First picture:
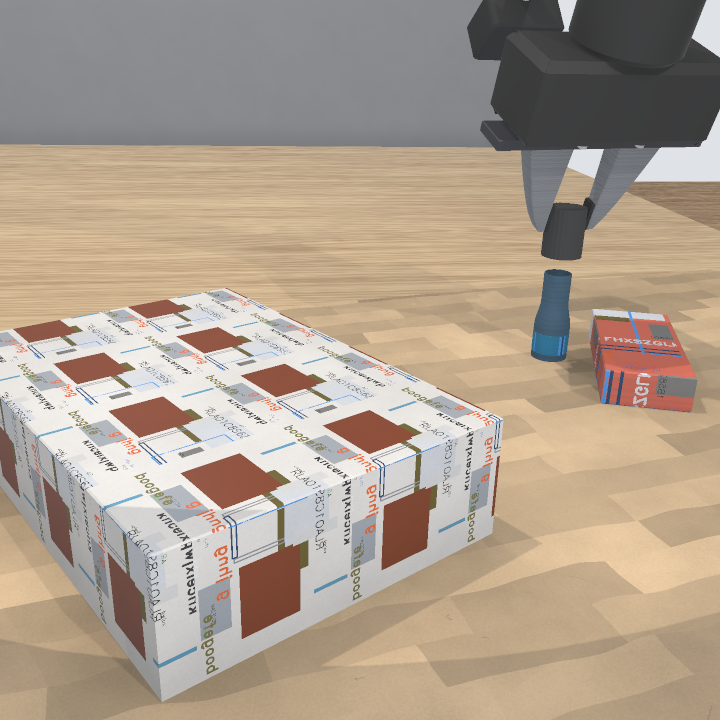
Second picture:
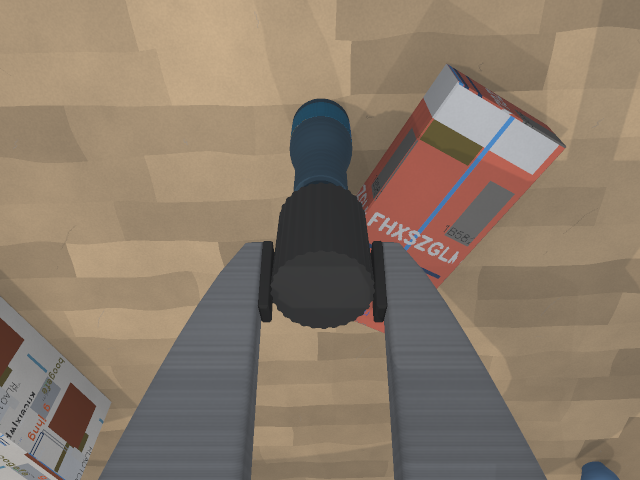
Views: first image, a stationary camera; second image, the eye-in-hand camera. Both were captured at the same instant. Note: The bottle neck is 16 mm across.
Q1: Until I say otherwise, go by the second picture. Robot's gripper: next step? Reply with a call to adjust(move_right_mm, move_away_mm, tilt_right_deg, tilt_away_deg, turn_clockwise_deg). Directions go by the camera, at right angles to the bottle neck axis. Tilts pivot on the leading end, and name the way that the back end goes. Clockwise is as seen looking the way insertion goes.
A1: adjust(-0.5, 0.0, 0, 0, 0)
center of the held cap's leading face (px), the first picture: (560, 255)
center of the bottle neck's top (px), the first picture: (558, 272)
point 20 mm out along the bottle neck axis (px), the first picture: (562, 239)
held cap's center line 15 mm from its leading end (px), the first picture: (564, 230)
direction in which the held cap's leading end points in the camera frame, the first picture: [-0.03, 0.93, 0.38]
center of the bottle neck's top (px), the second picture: (320, 200)
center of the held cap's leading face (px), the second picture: (322, 220)
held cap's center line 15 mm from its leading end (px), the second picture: (322, 254)
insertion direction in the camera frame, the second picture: [0.00, -0.59, 0.80]
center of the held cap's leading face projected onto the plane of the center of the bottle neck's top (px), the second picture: (322, 200)
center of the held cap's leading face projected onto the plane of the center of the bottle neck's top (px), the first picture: (558, 272)
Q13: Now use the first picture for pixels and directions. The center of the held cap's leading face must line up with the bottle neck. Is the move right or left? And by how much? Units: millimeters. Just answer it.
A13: left, 0.4 mm
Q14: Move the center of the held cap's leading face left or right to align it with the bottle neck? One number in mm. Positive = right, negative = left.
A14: -0.4
